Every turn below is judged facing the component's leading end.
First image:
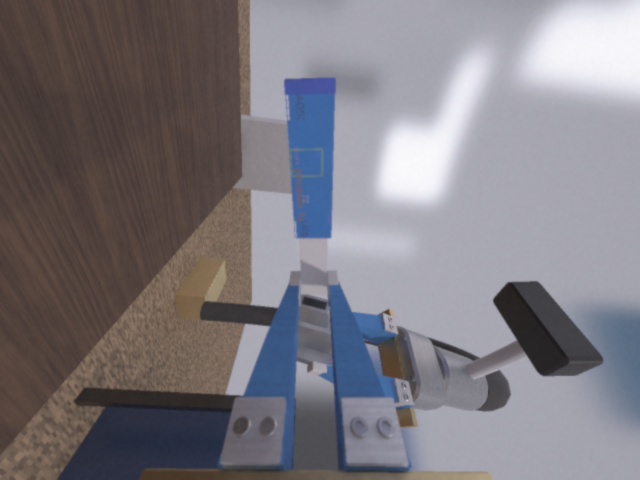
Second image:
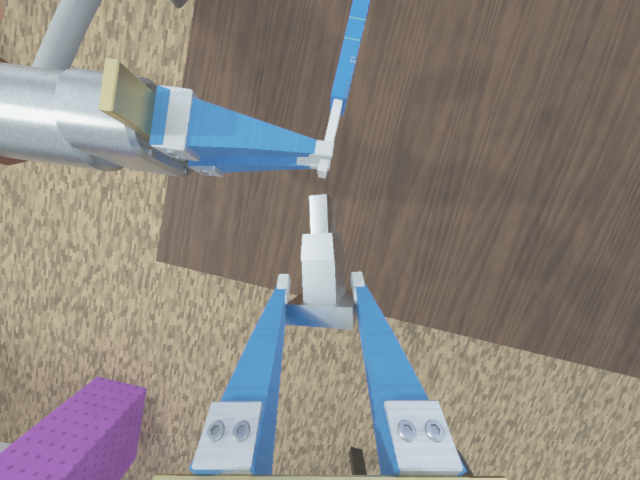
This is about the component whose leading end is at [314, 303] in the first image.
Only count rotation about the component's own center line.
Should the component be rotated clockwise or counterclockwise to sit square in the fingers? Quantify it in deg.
counterclockwise, 15 degrees

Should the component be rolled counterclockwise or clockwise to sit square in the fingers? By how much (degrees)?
counterclockwise, 15 degrees
